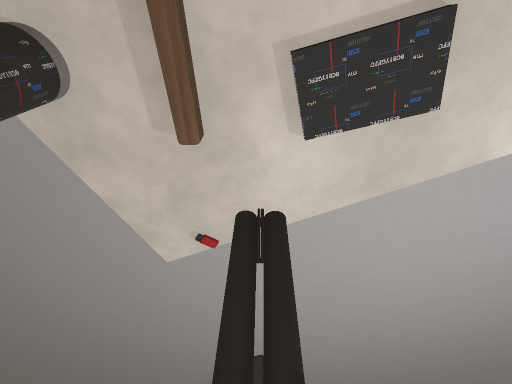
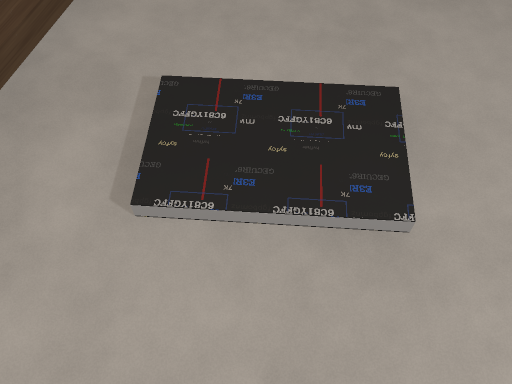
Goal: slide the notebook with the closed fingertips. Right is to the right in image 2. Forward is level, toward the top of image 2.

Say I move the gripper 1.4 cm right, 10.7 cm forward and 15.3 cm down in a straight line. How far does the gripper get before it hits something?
All the way
